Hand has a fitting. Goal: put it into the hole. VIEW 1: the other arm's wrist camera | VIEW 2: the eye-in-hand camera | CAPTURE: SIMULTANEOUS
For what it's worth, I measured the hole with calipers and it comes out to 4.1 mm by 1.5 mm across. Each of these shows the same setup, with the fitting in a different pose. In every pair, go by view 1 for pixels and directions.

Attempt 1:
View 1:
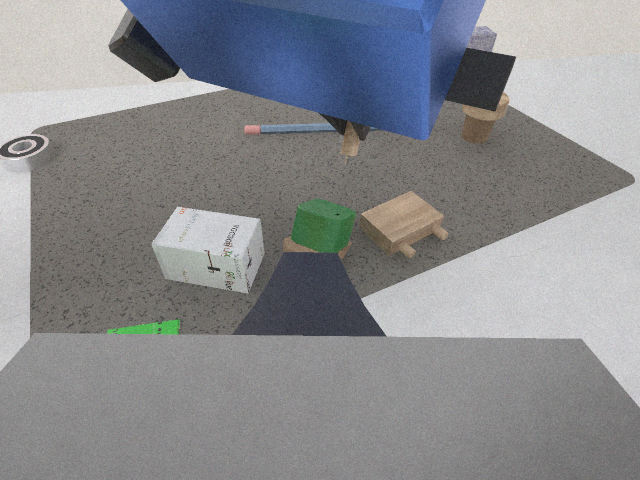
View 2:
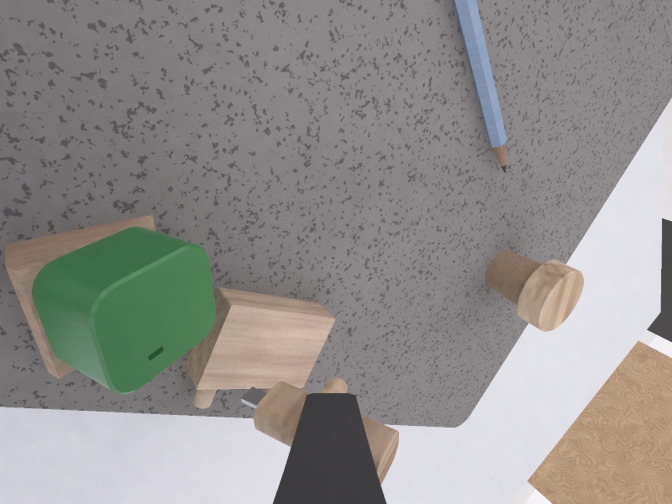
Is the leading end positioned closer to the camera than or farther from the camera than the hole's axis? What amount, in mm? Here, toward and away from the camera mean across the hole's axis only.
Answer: Farther, 0.3 mm

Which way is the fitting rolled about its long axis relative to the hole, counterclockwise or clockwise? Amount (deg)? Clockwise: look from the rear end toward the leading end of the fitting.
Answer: 0°

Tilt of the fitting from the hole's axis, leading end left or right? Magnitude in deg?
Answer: Right, 2°

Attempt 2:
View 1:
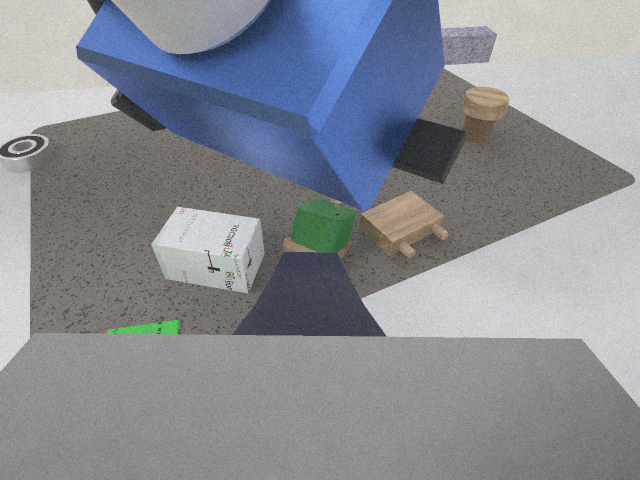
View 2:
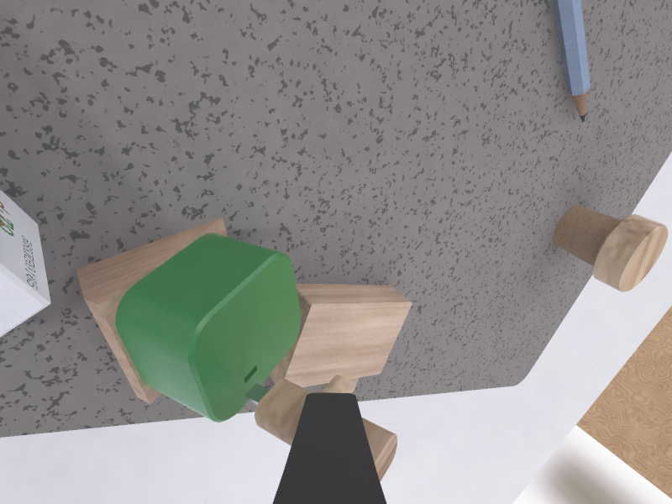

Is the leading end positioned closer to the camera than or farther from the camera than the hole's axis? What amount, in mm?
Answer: Closer, 3.1 mm

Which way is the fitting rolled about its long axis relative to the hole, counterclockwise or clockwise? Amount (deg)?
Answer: Clockwise, 4°

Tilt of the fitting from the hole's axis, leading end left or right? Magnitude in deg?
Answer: Right, 4°

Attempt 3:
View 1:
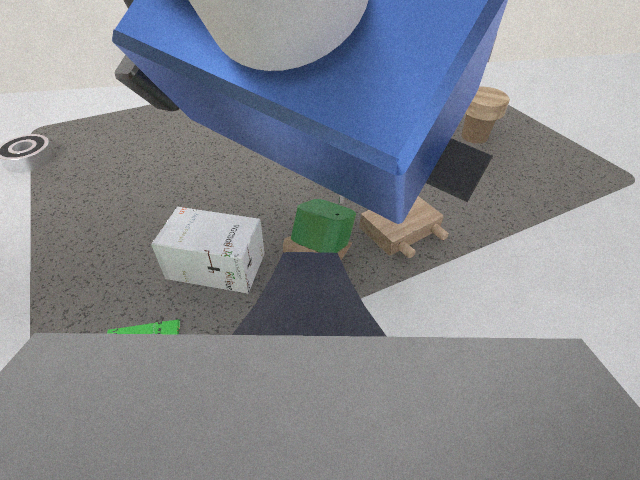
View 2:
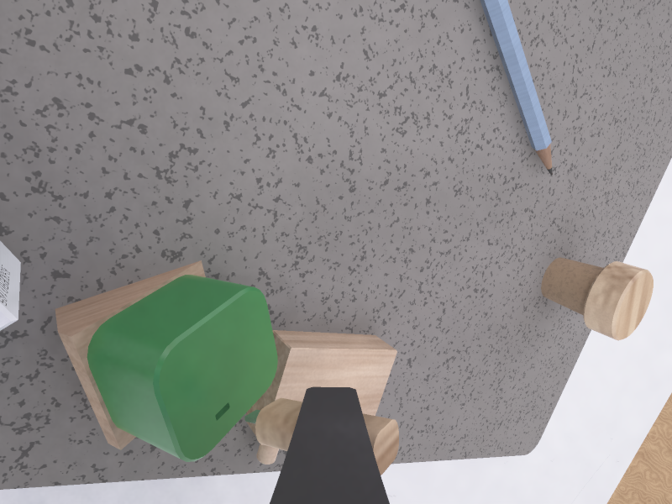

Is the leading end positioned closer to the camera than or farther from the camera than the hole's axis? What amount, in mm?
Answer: Farther, 1.5 mm

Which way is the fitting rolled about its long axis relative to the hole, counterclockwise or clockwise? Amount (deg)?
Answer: Clockwise, 19°

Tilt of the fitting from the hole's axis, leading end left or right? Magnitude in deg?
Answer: Right, 8°

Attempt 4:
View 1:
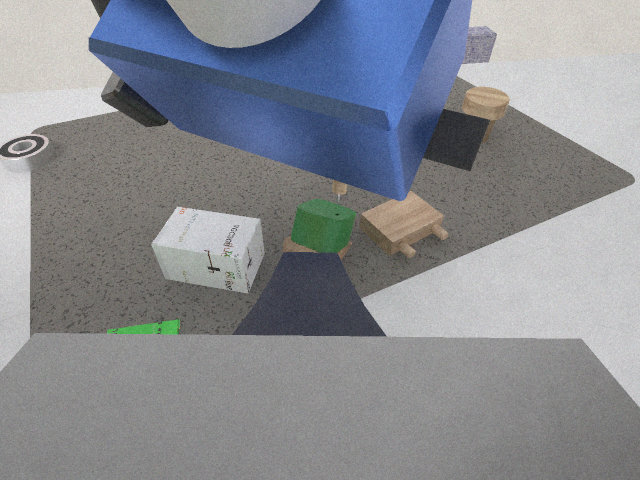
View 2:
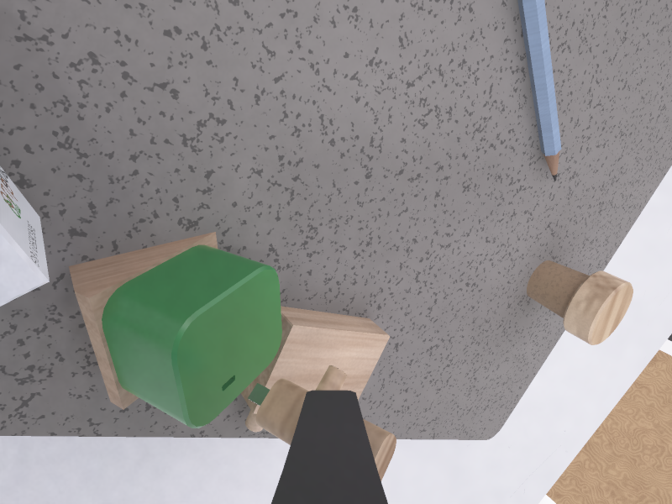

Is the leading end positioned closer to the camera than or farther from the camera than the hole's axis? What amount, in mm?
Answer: Farther, 0.3 mm

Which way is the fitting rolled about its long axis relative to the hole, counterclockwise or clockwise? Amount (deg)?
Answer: Counterclockwise, 29°

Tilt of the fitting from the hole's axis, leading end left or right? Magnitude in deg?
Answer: Right, 7°

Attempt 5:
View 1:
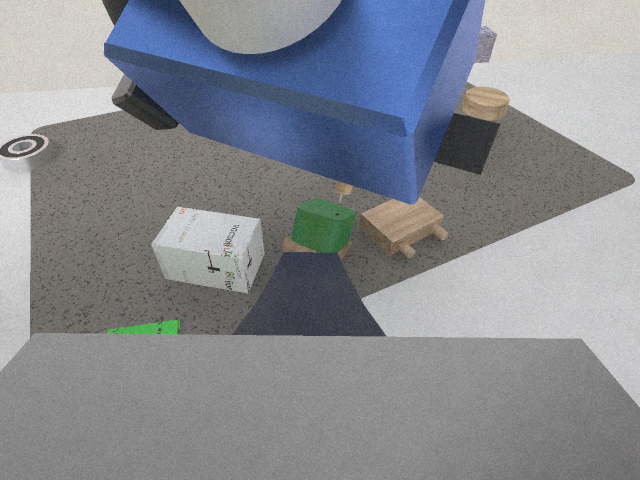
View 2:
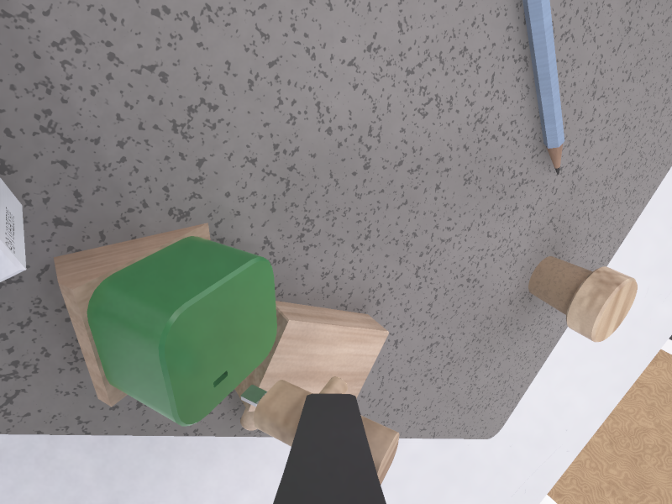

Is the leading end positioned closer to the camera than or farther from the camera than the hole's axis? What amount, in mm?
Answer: 0.0 mm

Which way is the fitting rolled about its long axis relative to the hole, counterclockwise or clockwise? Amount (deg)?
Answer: 0°

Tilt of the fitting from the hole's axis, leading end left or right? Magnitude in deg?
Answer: 0°
